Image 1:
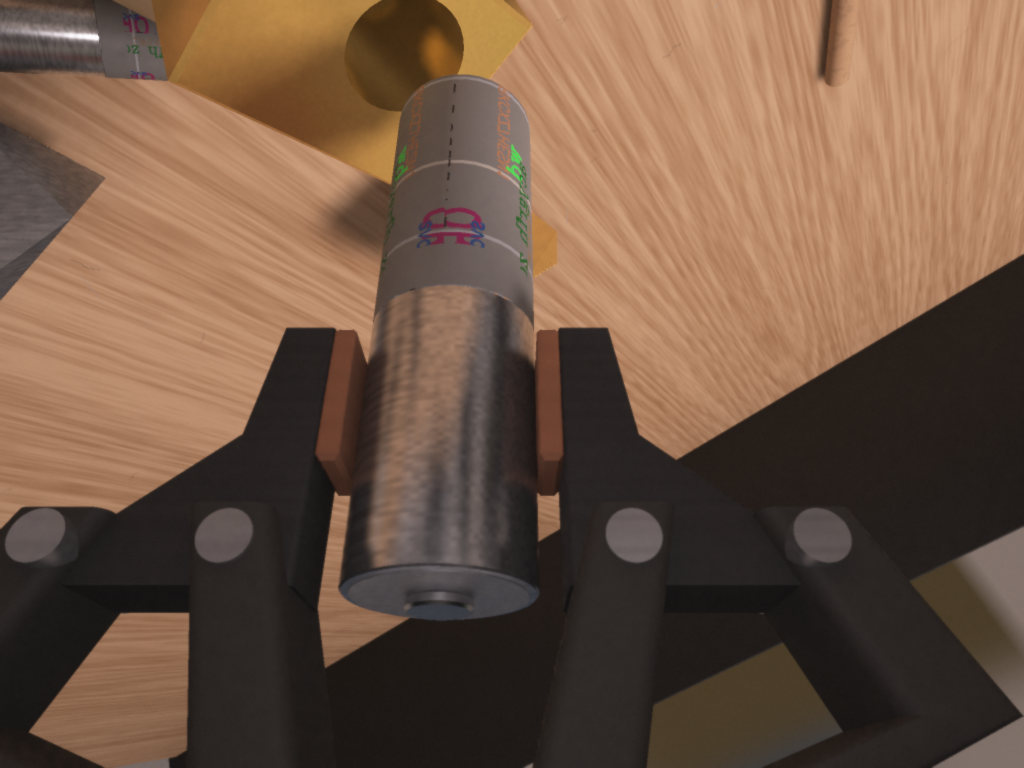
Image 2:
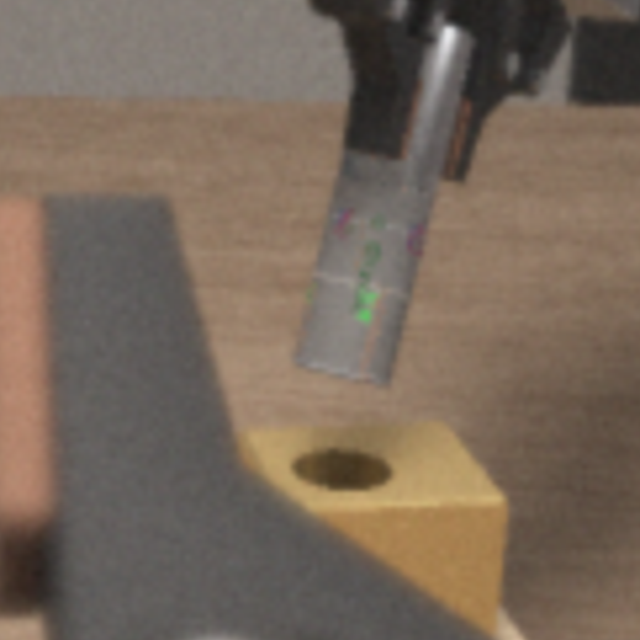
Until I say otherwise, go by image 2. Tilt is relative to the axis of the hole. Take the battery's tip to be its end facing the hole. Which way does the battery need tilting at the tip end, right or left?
Right
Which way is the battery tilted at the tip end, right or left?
Left
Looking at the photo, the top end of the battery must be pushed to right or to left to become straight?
left
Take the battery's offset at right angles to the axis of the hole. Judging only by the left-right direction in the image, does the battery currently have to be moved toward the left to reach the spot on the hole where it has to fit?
No
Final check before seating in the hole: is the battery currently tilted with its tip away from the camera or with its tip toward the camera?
It is tilted with its tip 18.8° toward the camera.
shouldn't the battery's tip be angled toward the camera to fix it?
no
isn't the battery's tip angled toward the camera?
yes
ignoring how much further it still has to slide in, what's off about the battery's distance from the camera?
it's too close
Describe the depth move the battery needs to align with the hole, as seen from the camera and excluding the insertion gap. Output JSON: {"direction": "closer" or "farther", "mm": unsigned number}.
{"direction": "farther", "mm": 2.4}
